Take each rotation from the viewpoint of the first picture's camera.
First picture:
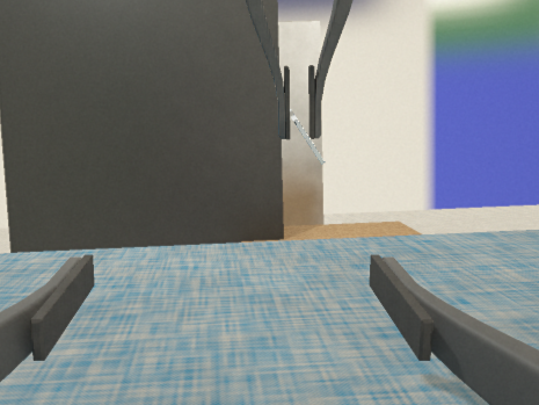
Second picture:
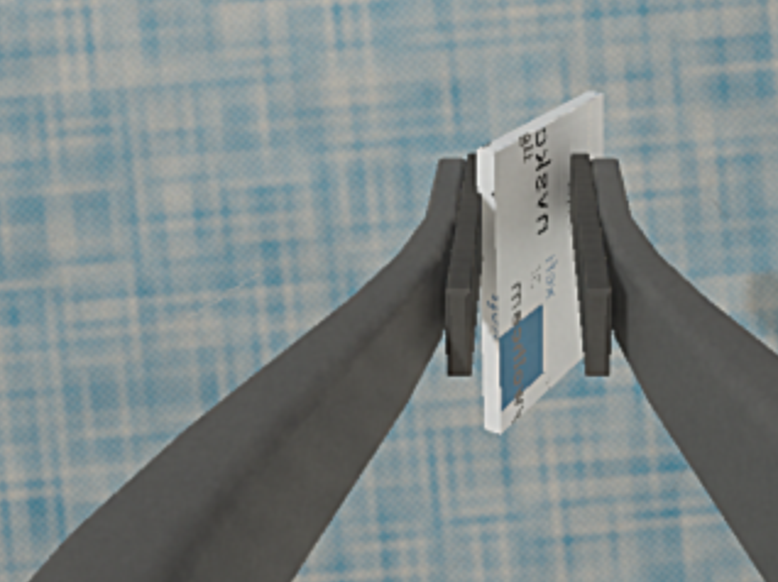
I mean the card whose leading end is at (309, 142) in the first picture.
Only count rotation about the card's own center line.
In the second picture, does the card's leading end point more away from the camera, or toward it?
Away

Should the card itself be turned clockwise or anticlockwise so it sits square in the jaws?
Clockwise

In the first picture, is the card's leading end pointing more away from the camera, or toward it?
Toward
